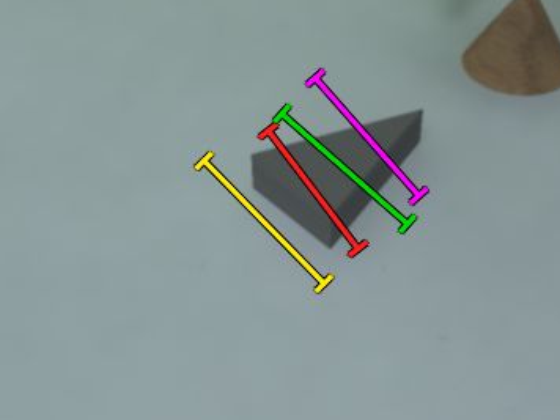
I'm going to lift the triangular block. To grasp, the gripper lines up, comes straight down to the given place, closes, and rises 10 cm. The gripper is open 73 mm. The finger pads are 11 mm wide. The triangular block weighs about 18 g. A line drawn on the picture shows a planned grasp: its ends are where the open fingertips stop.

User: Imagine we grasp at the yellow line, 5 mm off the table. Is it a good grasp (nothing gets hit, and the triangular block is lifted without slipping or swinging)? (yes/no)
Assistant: no
